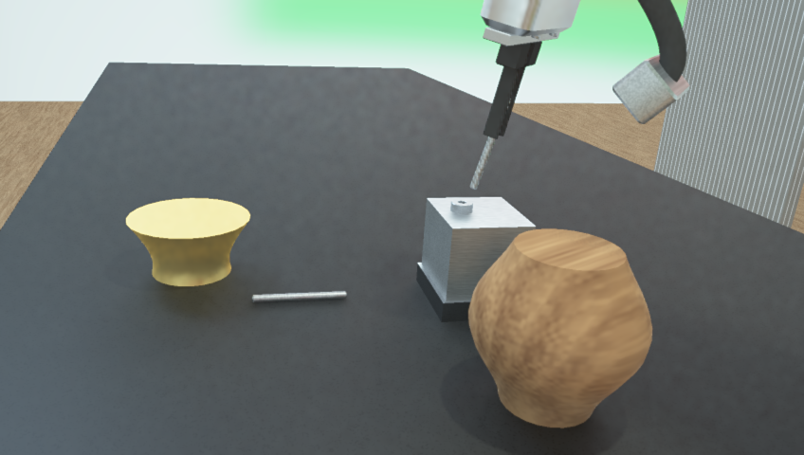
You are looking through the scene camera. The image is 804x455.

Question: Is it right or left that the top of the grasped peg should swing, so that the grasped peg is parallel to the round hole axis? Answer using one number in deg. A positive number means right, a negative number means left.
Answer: -15
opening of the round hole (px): [462, 202]
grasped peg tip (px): [473, 188]
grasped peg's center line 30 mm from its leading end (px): [489, 144]
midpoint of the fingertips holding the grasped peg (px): [493, 134]
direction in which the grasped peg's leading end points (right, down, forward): [-0.31, 0.90, 0.32]
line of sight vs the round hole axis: 72 degrees
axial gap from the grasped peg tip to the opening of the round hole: 10 mm
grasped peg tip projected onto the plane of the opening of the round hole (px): [471, 203]
